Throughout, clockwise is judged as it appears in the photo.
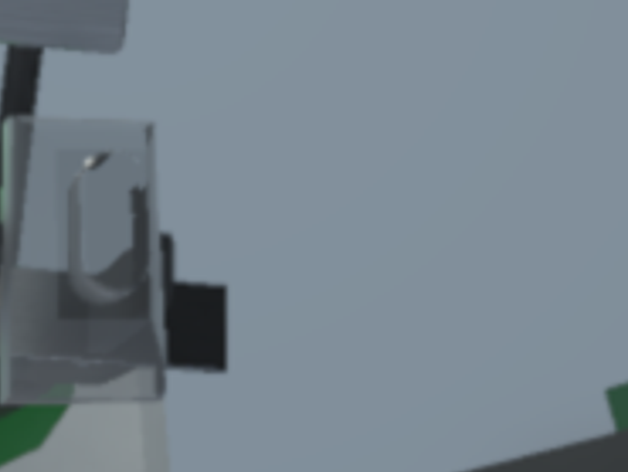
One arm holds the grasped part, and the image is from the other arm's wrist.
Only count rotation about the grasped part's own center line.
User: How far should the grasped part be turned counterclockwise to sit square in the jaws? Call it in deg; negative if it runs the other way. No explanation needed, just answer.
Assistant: -4.5
